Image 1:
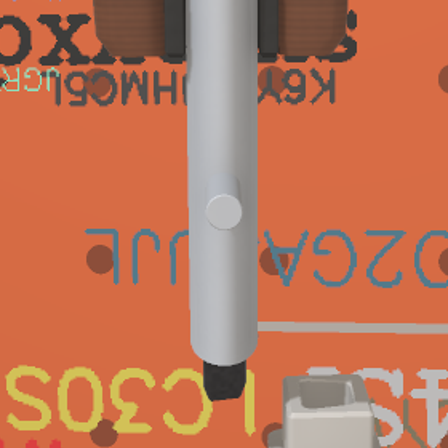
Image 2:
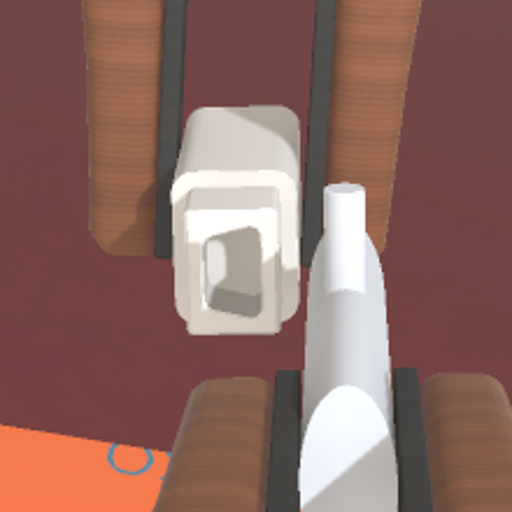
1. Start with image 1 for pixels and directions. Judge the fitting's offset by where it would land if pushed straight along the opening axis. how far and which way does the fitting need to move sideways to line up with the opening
10.0 mm right
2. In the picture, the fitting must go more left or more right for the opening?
More right
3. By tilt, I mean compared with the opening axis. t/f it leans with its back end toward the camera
true
